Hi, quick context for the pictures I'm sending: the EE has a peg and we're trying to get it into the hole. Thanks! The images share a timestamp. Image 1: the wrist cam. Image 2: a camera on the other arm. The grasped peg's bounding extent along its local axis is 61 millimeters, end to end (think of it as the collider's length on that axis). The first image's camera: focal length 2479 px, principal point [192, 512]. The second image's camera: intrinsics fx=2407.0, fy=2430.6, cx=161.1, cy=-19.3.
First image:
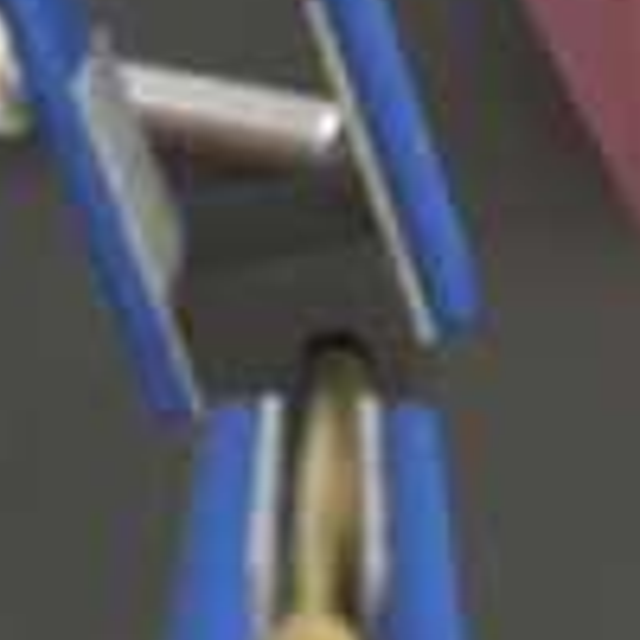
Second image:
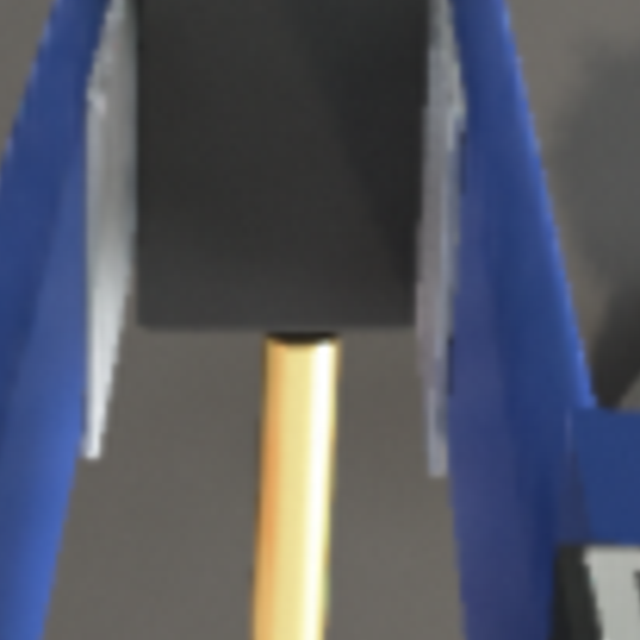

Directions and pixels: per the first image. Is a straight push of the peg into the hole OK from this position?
Yes. It's lined up and straight, so slide it straight in.
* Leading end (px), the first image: [333, 378]
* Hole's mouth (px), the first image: [335, 363]
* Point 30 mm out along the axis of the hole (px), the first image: [330, 473]
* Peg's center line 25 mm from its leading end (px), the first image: [326, 471]
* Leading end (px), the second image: [301, 332]
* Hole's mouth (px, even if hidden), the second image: [304, 284]
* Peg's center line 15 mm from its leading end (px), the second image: [292, 516]
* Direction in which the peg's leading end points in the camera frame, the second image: [0.03, -0.96, -0.26]
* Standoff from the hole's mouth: 0.39 cm
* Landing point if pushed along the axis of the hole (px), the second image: [302, 283]
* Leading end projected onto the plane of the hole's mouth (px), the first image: [334, 365]

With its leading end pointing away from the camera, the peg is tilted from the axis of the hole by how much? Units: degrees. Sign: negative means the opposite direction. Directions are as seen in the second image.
0
